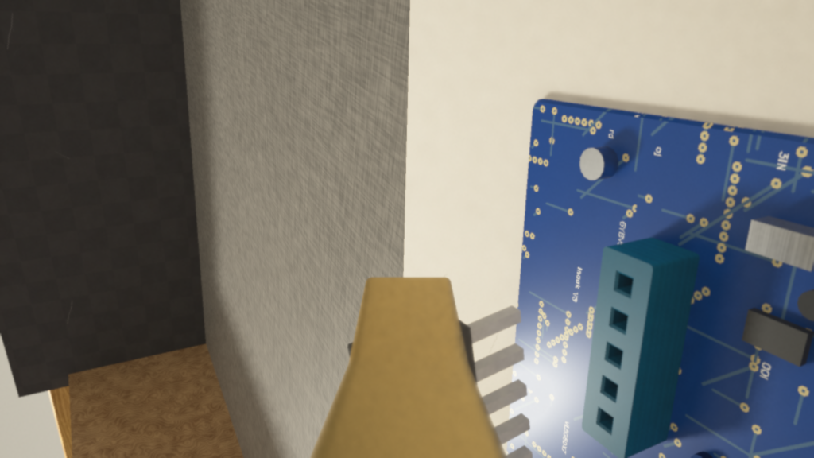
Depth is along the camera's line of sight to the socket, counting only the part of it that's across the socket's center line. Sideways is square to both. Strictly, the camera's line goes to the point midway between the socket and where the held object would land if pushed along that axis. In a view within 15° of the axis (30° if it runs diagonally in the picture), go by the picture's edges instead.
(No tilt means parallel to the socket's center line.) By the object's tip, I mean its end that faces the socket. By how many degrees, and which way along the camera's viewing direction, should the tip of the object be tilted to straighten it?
6° away from the camera

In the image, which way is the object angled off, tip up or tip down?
Tip up

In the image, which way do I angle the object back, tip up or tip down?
Tip down

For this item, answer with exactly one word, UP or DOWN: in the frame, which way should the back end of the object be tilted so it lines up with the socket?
UP
